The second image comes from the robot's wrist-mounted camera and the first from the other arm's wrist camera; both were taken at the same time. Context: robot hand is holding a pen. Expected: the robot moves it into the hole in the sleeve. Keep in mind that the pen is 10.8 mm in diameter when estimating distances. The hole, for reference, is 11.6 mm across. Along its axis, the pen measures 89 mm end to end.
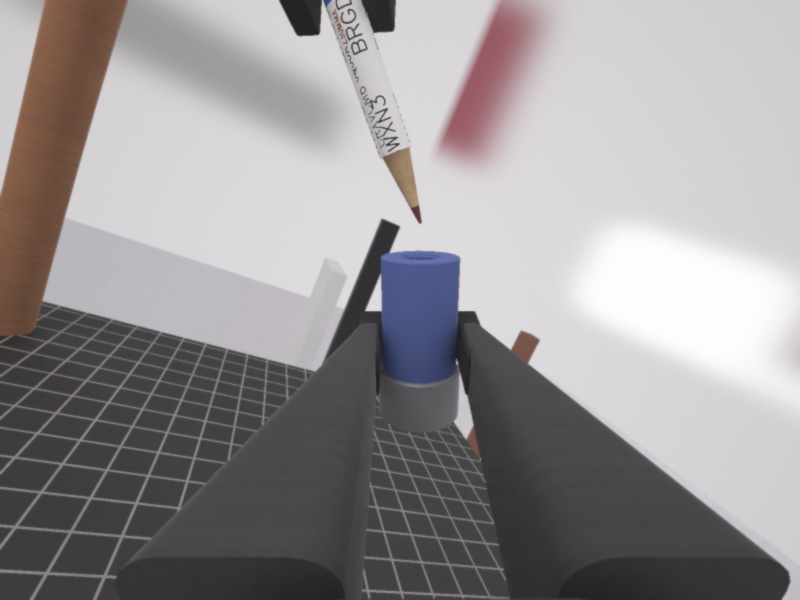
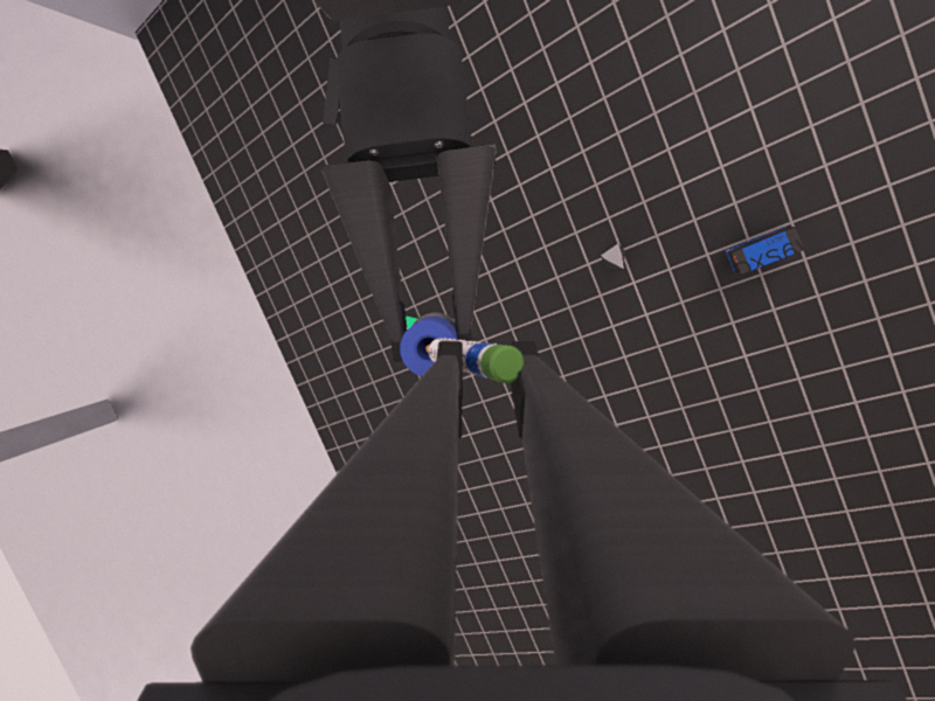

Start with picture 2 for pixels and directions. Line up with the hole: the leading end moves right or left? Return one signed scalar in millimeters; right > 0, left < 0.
0.0
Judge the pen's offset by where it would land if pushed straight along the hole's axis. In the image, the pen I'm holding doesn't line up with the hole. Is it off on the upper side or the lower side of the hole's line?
upper
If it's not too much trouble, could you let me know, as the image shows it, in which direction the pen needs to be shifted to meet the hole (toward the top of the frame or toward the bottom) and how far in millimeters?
Toward the bottom of the frame, 2.0 mm
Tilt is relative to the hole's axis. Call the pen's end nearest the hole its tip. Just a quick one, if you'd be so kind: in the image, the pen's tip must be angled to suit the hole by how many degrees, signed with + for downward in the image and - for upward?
-3°
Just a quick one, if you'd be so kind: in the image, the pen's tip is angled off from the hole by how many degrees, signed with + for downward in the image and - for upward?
+3°
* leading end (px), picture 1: [420, 223]
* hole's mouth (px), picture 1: [420, 256]
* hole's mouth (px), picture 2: [428, 349]
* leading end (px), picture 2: [426, 348]
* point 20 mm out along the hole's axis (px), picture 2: [424, 354]
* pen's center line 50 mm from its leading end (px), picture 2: [462, 355]
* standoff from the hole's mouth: 11.5 mm
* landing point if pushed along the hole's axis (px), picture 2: [428, 345]
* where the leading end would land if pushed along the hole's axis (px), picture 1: [420, 257]
